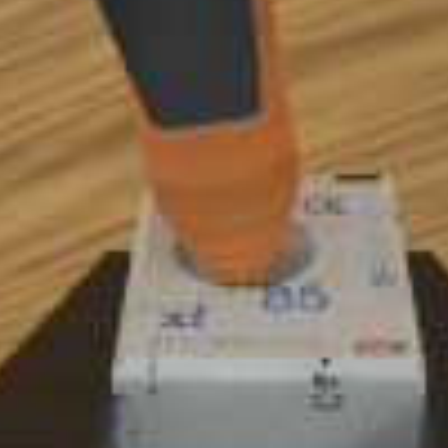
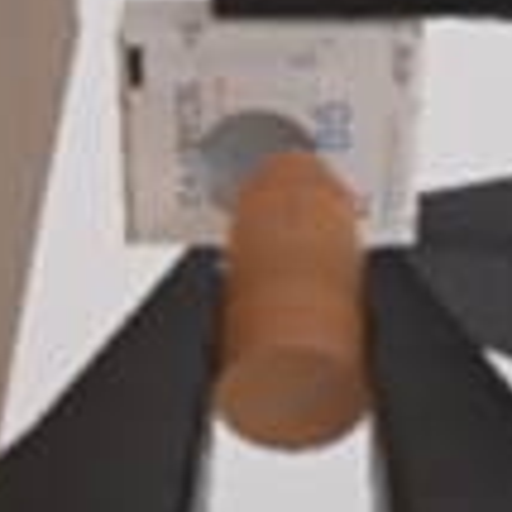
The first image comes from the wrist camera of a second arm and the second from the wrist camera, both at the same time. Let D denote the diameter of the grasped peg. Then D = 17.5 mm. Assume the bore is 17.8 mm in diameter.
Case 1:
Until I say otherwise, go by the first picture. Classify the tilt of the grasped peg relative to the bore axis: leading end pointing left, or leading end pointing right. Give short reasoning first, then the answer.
Leading end at (241, 262)
10 mm back along its center line: (227, 190)
If it were straight, that would be at (240, 192)
The difference has a component of 13.2 px left
At about 8.67 px/mm, that's 13.2 / 8.67 = 1.5 mm
Its tail end leans asin(1.5 / 10) = 9° that way, so its leading end points right
So: right

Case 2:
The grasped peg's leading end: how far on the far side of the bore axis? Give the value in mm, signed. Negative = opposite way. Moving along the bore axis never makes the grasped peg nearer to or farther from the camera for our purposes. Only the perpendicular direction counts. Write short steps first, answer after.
The first picture: leading end at (241, 262), bore at (243, 247)
The second picture: leading end at (294, 172), bore at (256, 166)
Let g be the gap along the axis, d the offset away from the first picture's camera, and s the offset to the right in the first picture
s ≈ -0.3 mm
In the first picture it looks -1.9 mm out along the axis: 0.83 g + 0.56 d = -1.9
In the second picture it looks 5.3 mm across the axis (right is positive): -1.0 d - 0.01 s = 5.3
Solving: g = 1.3 mm, d = -5.3 mm
So: -5.3
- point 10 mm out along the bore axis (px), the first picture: (243, 178)
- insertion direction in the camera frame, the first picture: [0.00, 0.93, 0.38]
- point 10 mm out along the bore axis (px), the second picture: (257, 198)
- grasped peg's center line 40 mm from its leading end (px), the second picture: (292, 367)
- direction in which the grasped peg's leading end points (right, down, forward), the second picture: [-0.01, -0.45, 0.89]
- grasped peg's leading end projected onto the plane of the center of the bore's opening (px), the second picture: (294, 167)
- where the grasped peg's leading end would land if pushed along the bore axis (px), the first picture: (241, 271)

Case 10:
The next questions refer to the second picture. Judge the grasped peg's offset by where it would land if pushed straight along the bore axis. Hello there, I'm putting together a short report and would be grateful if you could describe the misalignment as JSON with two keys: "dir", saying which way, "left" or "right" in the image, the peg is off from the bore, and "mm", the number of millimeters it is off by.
{"dir": "right", "mm": 5.3}

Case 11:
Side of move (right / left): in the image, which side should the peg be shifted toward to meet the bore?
Left
